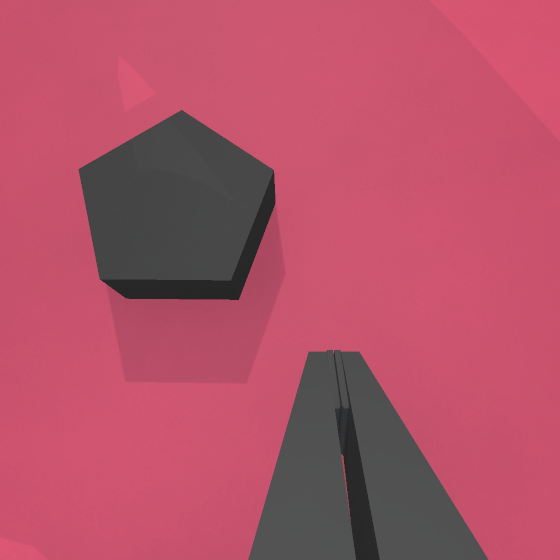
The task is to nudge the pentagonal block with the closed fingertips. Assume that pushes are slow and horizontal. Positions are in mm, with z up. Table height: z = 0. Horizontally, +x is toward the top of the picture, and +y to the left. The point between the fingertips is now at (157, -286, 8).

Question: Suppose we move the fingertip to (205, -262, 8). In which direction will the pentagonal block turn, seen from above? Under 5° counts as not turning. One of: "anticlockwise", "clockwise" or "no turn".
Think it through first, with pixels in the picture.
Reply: The push goes from (331, 373) to (229, 180).
In the picture, it goes mostly up.
The center of mass is at (181, 214).
The push's line passes right of the center of mass.
Pushing up, right of the center of mass, turns it counterclockwise.
Answer: anticlockwise

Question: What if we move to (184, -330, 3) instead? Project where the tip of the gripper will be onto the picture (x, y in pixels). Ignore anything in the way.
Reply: (501, 265)

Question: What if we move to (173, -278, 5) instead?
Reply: (293, 306)

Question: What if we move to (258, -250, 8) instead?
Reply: (195, 18)
